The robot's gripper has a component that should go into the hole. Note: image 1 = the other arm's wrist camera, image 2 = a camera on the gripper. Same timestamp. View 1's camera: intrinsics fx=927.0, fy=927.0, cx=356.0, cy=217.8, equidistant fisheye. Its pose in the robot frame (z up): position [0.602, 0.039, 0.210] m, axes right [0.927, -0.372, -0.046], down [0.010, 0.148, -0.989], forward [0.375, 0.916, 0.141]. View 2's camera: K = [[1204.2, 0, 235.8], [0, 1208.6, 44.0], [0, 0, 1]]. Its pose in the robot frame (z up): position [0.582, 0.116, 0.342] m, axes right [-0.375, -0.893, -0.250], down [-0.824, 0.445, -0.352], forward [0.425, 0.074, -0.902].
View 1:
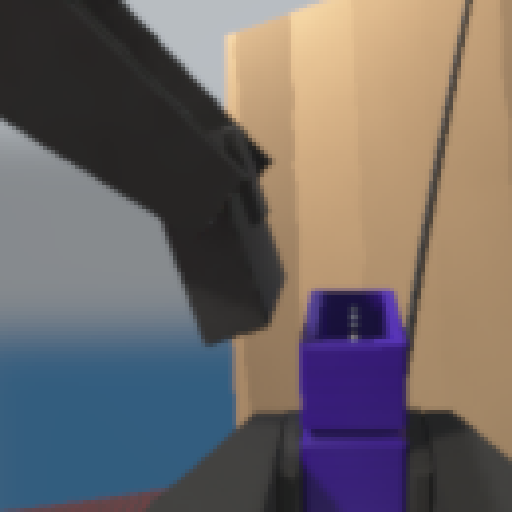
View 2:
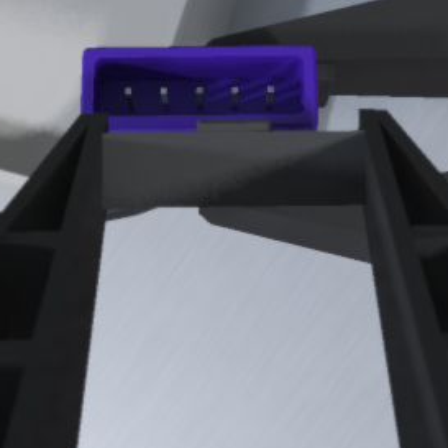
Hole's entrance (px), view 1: (352, 312)
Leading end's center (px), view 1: (249, 309)
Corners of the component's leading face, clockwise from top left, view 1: (233, 294), (287, 278), (271, 327), (203, 348)
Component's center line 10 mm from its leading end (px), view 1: (219, 219)
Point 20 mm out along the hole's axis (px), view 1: (351, 127)
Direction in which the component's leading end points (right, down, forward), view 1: [0.30, 0.95, 0.12]
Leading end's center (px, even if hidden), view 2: (231, 171)
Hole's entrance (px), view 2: (199, 85)
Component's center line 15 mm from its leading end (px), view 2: (233, 169)
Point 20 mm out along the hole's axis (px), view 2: (193, 12)
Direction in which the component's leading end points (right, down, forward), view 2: [-0.02, 0.11, 0.99]
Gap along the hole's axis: 1.2 mm
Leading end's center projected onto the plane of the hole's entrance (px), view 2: (231, 174)
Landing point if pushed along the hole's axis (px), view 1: (250, 320)
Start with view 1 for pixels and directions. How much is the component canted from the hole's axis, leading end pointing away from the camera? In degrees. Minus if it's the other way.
0
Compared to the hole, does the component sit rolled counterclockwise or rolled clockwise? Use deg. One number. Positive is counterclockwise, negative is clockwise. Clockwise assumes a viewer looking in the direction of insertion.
0
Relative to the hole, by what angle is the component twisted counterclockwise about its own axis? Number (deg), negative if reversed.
0
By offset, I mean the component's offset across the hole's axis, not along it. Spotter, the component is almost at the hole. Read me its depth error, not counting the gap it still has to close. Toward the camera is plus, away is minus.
+3.1 mm
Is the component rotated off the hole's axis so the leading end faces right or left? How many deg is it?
Right, 17°
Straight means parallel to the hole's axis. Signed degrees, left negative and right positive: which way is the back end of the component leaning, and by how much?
-17°
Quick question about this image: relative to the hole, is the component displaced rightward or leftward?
It's displaced leftward.
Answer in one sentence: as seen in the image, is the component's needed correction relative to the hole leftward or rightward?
Its needed correction is rightward.
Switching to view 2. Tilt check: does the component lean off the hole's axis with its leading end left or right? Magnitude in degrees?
0°
